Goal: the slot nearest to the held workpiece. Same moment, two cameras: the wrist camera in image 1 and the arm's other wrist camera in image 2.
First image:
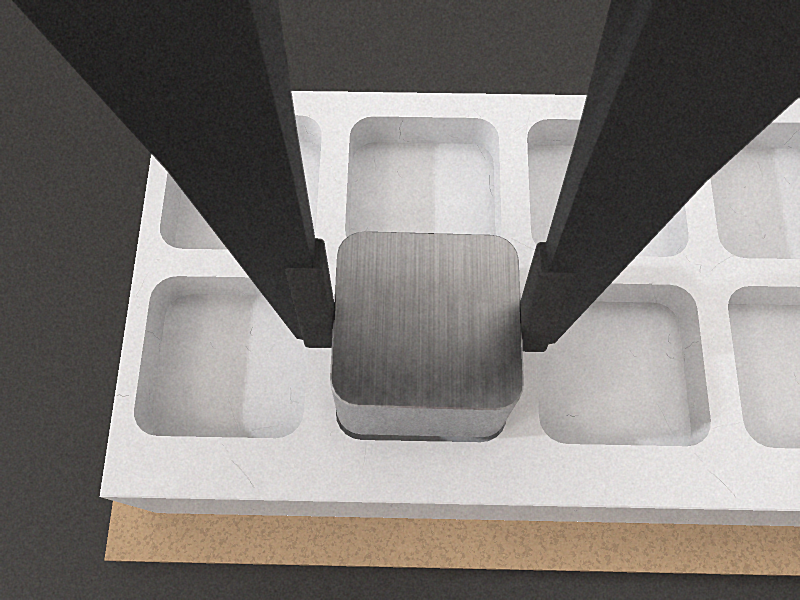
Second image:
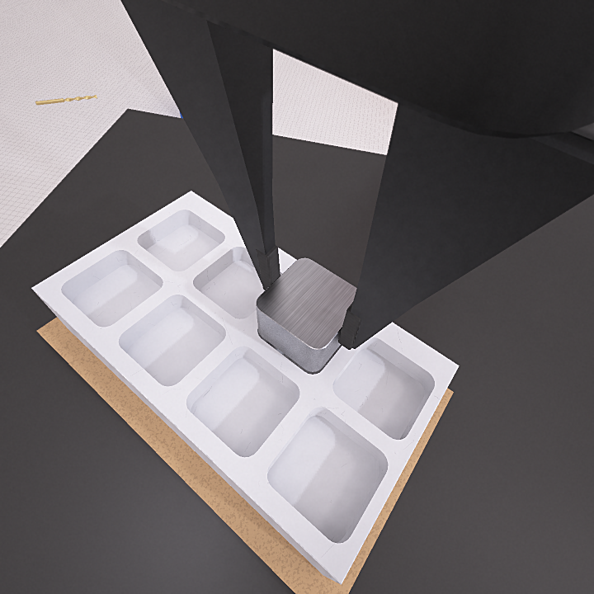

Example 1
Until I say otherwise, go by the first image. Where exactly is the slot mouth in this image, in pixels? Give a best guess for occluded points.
(421, 357)

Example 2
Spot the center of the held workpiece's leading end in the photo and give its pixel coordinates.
(422, 354)

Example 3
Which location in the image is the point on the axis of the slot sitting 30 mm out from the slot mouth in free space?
(425, 316)

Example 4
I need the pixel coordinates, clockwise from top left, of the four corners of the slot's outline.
(342, 278), (503, 281), (507, 442), (334, 439)

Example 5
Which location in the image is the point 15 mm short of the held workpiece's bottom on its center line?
(425, 332)

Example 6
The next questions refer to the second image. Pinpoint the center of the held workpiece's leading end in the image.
(306, 326)

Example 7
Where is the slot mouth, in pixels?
(306, 328)

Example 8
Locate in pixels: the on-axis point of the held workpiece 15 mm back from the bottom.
(309, 310)

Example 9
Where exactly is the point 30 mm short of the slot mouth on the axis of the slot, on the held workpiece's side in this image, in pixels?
(314, 294)

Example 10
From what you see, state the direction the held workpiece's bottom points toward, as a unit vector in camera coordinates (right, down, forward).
[-0.04, 0.56, 0.83]

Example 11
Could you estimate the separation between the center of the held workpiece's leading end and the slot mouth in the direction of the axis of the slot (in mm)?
2.1

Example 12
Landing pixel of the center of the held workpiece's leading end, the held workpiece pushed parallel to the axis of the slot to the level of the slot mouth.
(306, 328)

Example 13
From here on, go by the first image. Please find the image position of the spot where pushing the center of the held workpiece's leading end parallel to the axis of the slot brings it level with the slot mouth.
(421, 357)
